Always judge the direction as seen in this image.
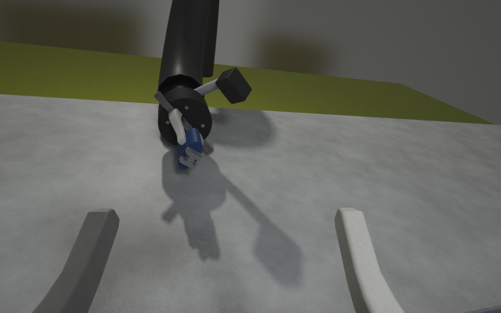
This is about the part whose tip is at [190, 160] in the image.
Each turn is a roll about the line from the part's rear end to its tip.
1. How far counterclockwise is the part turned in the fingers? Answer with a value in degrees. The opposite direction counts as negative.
+16
